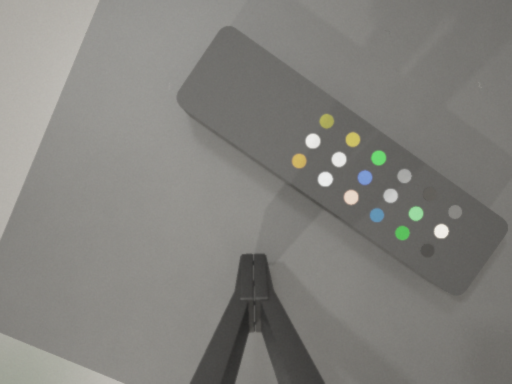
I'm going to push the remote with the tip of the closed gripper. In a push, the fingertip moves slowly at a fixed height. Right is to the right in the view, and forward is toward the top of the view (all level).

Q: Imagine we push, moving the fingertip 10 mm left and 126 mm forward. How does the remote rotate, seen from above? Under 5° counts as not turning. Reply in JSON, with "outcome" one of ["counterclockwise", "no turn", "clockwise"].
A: {"outcome": "clockwise"}

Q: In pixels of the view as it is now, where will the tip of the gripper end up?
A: [234, 31]

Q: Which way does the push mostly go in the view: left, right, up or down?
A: up

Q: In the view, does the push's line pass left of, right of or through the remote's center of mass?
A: Left of it

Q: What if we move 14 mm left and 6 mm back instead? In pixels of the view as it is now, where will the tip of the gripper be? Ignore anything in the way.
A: [227, 280]

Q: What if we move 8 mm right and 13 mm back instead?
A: [268, 293]

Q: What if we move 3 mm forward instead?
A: [253, 264]

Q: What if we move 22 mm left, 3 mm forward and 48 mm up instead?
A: [194, 303]
